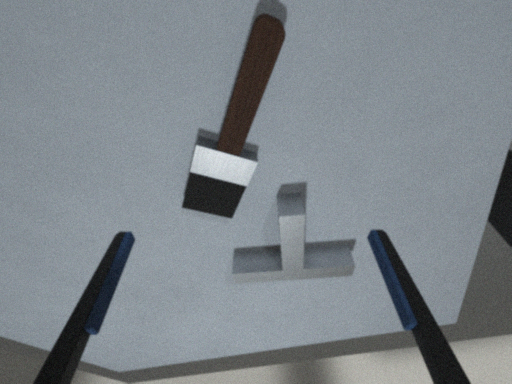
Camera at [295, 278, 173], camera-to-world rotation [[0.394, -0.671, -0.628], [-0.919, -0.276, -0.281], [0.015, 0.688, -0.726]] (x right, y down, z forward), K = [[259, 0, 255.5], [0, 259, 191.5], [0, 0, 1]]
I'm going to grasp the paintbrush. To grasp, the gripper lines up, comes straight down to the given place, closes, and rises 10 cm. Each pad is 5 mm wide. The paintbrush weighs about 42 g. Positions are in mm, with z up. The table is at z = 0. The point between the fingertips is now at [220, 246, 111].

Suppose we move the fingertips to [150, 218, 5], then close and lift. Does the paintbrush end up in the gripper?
No.

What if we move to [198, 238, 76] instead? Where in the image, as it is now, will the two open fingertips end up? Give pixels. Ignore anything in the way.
[165, 210] and [332, 209]

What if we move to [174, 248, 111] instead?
[122, 285] and [306, 283]

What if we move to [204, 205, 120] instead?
[220, 293] and [424, 291]
